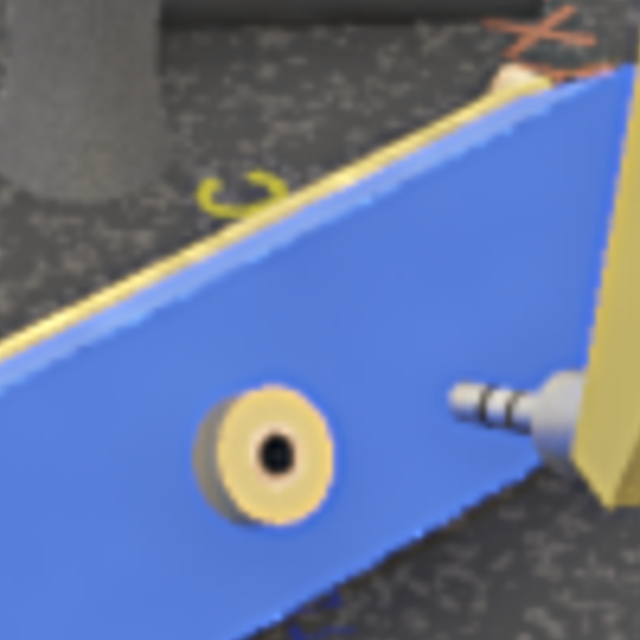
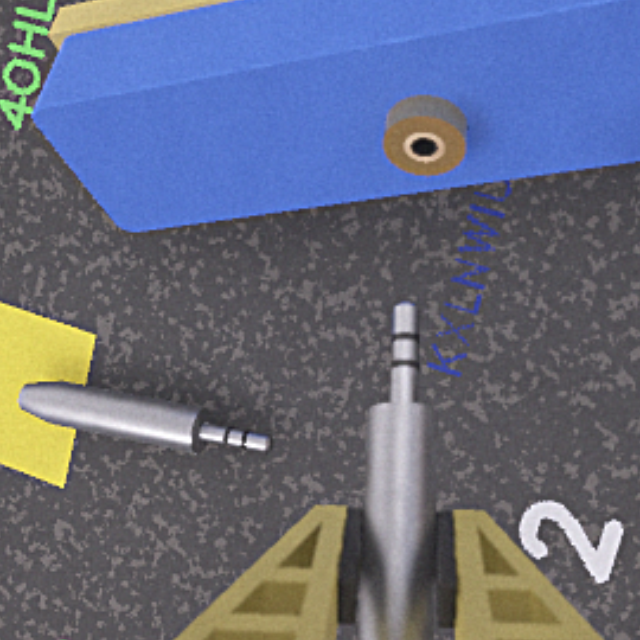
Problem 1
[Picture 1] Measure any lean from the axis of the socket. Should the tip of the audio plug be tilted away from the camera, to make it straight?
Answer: Yes
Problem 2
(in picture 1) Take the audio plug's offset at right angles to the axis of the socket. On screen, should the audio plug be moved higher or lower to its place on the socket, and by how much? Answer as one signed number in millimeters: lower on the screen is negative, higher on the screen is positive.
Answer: -2 mm
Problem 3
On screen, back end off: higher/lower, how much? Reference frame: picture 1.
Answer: Lower, 14°
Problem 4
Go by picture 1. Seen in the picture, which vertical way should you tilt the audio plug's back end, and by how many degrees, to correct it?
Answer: Up, 14°
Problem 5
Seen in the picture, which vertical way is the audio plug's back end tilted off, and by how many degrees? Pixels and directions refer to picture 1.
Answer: Down, 14°
